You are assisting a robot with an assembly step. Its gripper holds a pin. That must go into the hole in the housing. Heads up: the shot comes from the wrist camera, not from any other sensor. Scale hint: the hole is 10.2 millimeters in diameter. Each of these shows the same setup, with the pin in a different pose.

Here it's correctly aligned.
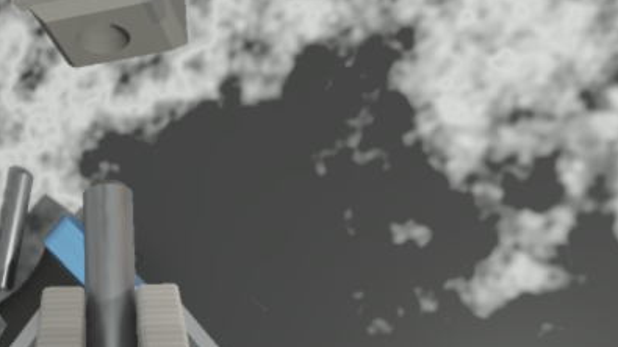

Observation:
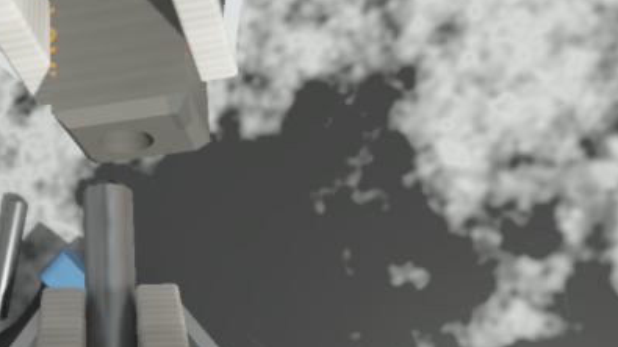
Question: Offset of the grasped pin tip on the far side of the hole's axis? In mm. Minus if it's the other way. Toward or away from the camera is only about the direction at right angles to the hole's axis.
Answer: -2.9
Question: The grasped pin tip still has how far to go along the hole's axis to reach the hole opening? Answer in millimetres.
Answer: 9.8 mm

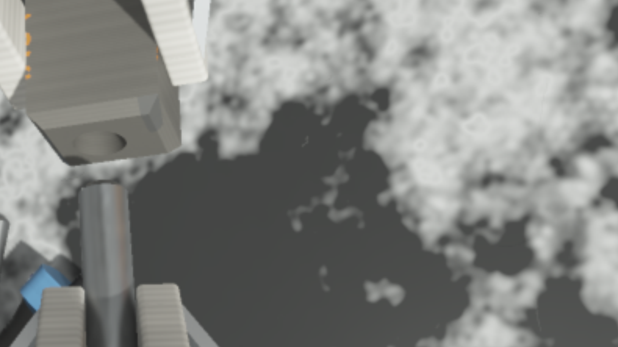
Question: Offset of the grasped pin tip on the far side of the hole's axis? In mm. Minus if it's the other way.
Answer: -6.9
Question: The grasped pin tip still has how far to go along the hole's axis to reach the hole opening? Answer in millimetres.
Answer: 11.7 mm

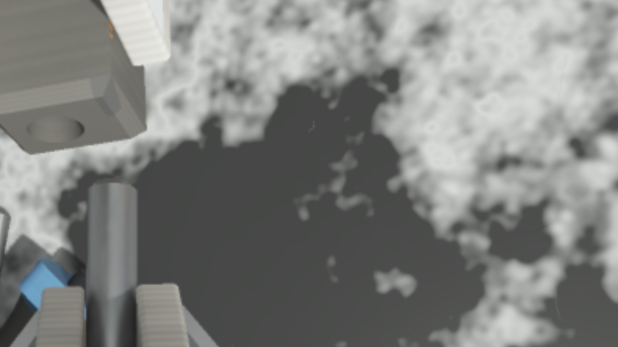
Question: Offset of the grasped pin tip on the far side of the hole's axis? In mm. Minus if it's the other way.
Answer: 2.1
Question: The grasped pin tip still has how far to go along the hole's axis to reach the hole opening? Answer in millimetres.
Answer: 9.5 mm

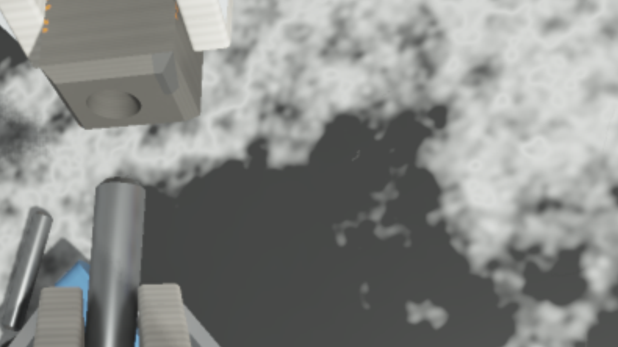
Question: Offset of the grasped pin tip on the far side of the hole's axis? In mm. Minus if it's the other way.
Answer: -3.1
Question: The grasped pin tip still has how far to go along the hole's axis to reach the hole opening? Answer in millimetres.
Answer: 17.0 mm

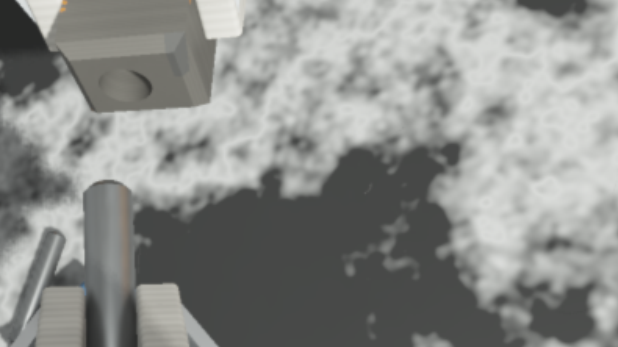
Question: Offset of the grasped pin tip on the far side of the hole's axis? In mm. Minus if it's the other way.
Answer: -1.4
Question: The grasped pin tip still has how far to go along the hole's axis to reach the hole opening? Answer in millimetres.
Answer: 22.5 mm

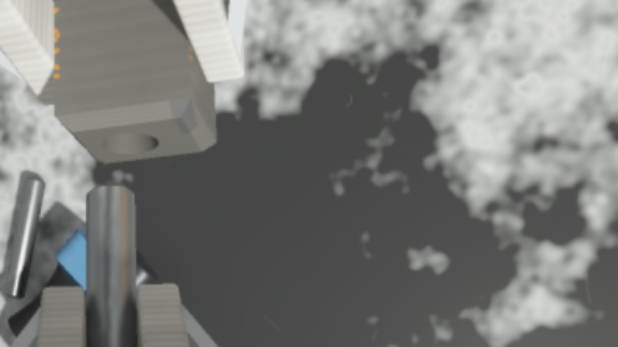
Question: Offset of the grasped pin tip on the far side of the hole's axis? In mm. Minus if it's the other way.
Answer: -0.1
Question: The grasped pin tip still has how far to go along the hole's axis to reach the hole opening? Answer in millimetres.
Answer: 8.7 mm

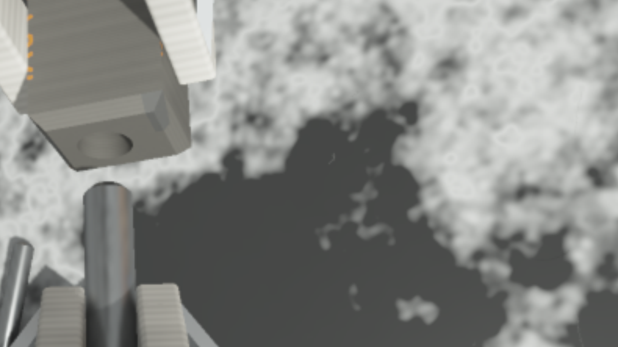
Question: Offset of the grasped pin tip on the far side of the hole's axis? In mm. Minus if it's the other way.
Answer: -0.1
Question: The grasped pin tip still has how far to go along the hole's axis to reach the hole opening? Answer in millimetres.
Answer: 8.7 mm
